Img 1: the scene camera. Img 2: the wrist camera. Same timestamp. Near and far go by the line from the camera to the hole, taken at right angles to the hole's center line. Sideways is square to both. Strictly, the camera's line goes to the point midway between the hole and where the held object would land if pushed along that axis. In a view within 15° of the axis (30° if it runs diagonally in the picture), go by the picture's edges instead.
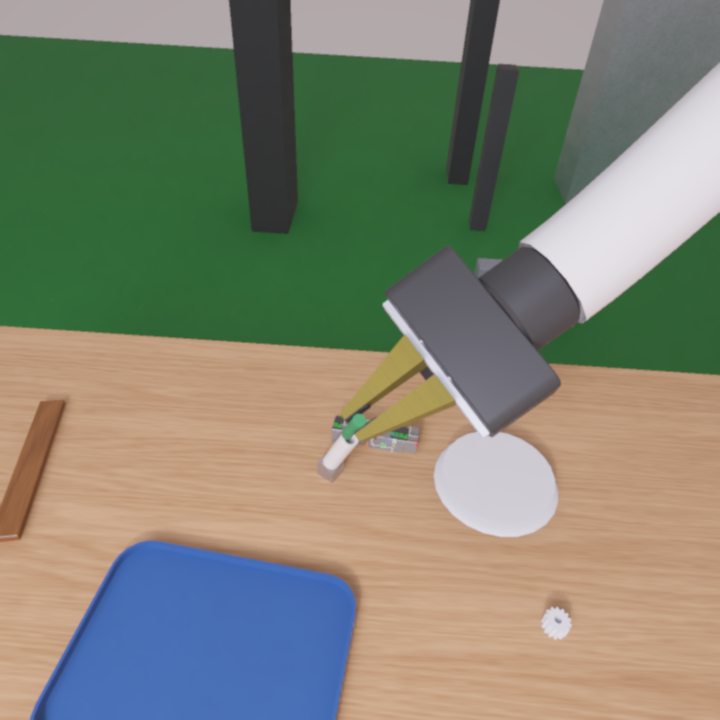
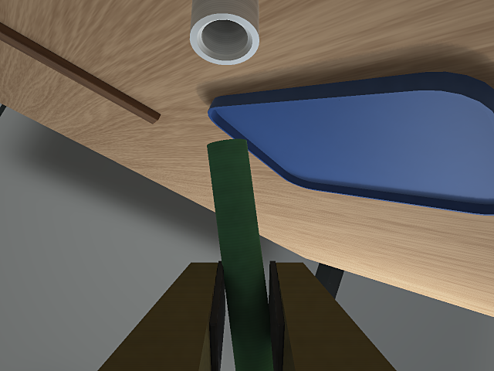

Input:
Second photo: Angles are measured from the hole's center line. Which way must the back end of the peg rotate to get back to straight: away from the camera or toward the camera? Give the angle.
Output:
Toward the camera, 17°

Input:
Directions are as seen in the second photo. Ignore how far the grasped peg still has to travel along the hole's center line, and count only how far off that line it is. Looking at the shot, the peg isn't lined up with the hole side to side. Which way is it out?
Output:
Right

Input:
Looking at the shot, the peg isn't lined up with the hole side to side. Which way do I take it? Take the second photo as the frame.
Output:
Left

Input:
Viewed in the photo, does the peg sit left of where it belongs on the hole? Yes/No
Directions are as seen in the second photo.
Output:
No

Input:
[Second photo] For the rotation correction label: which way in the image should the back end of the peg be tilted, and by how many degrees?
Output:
Left, 9°

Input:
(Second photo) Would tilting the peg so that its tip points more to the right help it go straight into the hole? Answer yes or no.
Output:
yes

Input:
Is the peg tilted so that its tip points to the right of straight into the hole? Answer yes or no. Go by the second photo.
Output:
no

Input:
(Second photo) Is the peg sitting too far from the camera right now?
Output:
Yes

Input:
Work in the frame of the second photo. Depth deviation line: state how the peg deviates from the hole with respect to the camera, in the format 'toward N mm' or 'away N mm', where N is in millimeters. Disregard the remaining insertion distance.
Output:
away 11.9 mm
